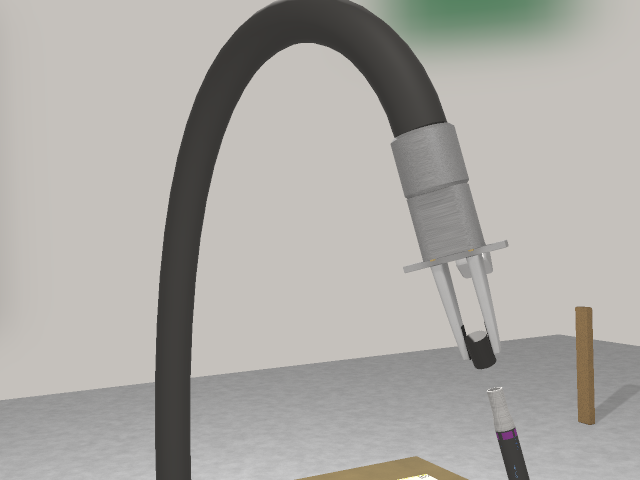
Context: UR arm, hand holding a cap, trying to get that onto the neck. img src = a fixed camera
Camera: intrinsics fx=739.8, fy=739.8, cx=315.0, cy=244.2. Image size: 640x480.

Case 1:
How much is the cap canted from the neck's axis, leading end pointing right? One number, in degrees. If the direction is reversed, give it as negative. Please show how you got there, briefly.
Leading end at [485, 362]
20 mm back along its center line: [477, 343]
If it were straight, that would be at [479, 340]
The difference has a component of 2.1 px left
At about 1.17 px/mm, that's 2.1 / 1.17 = 1.8 mm
Its rear end leans asin(1.8 / 20) = 5° that way, so its leading end points right
Final answer: 5

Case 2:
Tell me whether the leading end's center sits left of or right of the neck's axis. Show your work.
Leading end at [485, 362], neck at [494, 389]
Gap along the axis ≈ 24.6 mm
Pushed straight on, it lands at [492, 390]
Its miss has a component of 1.9 px left
Scale that way ≈ 1.16 px/mm
Offset = 1.9 / 1.16 = 1.6 mm
Final answer: left

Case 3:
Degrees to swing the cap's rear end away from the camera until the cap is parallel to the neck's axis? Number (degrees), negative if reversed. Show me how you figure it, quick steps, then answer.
If it were straight, the cap would be seen about 80° from end-on
It's seen about 62° from end-on
Its rear end leans 80 - 62 = 18° closer to the camera, so its leading end points farther from the camera
Final answer: 18

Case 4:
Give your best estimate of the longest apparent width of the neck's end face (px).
16

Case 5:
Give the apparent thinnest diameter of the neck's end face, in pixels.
3

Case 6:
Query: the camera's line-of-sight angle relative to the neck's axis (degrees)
78

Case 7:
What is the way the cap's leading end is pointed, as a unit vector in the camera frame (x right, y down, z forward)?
[0.38, 0.89, 0.26]

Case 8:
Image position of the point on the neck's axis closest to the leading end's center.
[486, 361]
